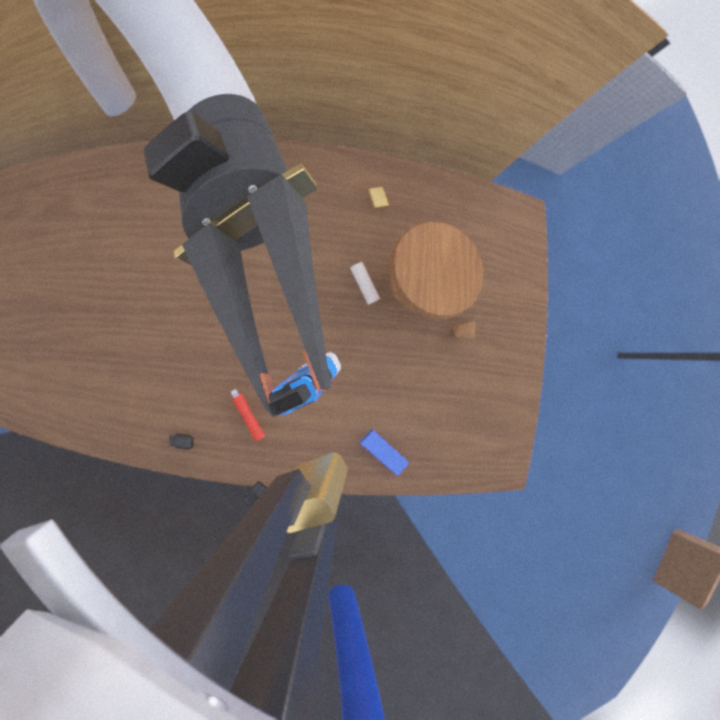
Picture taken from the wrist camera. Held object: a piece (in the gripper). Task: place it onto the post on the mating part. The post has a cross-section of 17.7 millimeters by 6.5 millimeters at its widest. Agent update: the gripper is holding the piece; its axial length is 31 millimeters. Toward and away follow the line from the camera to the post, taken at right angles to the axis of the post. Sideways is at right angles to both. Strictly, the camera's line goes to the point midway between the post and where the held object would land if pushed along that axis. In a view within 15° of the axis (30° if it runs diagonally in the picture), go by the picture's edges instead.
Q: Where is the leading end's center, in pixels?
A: x=320, y=469
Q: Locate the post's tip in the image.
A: x=285, y=403
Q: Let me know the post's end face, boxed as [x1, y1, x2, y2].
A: [265, 389, 306, 417]
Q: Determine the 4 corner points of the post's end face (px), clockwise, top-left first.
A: x=265, y=404, x=298, y=389, x=306, y=402, x=272, y=417
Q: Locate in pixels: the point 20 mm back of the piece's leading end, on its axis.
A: x=309, y=497
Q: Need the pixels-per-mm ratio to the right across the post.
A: 2.4
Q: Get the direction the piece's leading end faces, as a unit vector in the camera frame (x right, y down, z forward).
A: [0.11, -0.23, 0.97]
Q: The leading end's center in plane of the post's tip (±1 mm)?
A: No
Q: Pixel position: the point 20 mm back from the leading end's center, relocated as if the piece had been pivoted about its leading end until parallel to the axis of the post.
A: x=308, y=496
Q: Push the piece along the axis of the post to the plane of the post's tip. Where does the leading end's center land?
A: x=324, y=462
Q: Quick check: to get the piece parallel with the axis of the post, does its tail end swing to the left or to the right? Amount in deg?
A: Left, 1 degree
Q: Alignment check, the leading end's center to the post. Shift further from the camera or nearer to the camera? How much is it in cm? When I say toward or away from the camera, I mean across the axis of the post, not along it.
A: Nearer, 1.34 cm
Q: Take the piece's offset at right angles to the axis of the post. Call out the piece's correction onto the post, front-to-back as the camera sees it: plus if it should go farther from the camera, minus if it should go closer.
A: -13.4 mm
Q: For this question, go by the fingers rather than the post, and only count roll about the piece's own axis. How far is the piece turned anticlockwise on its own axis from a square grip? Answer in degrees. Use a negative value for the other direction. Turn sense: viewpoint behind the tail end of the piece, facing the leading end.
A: 0
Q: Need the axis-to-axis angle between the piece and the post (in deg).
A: 1 degree
